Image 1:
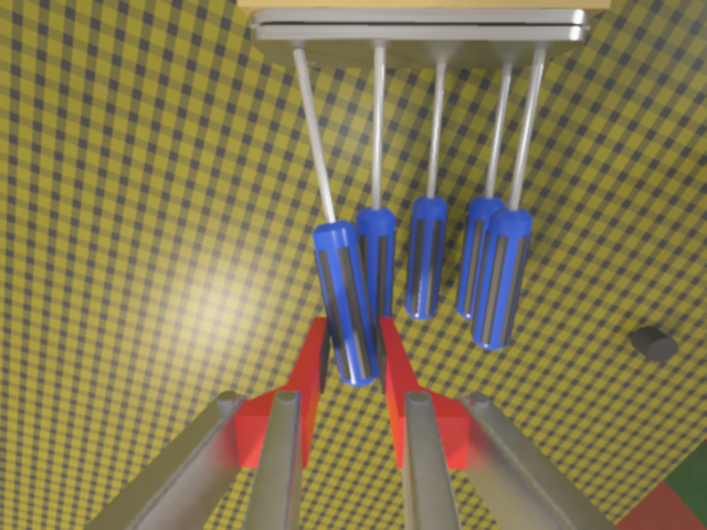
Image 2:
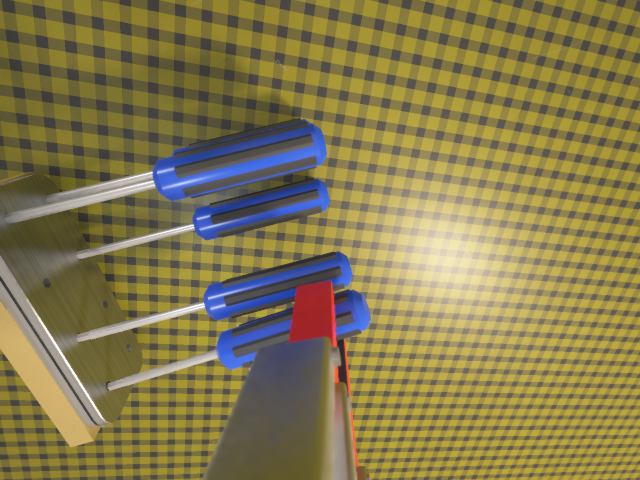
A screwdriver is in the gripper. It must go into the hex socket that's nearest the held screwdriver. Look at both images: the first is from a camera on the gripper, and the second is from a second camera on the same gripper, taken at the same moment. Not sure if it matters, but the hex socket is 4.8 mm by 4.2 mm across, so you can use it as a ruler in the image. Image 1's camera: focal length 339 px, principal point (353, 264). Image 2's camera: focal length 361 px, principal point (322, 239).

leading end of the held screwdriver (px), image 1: (298, 50)
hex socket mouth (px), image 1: (300, 48)
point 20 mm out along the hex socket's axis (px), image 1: (303, 107)
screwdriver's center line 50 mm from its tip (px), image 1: (324, 185)
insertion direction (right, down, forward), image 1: [0.01, -0.93, -0.36]
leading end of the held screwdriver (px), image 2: (110, 386)
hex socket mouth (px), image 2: (108, 385)
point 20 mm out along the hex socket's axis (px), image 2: (148, 374)
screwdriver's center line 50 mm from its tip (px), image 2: (196, 359)
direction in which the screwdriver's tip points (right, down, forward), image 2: [-0.92, 0.33, 0.21]
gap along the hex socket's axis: 0.6 mm
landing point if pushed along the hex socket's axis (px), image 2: (108, 386)
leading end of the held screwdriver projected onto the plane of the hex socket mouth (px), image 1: (298, 48)
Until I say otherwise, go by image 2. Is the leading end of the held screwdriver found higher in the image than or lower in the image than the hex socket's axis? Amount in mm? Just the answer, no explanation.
lower, 0.6 mm
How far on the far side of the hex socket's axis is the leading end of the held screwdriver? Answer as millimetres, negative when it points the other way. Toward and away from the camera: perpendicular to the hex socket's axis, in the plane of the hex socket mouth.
0.5
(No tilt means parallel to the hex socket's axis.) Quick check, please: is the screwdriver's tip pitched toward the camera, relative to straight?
No
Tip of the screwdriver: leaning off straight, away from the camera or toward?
Away
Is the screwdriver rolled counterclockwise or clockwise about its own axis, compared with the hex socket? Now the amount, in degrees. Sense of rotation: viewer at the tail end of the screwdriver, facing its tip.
Hard to tell from this view: probably between 32° clockwise and 14° counterclockwise. A closer look or another angle would help.
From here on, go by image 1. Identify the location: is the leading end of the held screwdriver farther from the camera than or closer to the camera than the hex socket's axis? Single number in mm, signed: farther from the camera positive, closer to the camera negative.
0.2
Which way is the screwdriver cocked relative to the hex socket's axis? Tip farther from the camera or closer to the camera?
farther
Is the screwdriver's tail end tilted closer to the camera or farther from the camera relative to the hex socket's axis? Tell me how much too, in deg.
closer, 14°
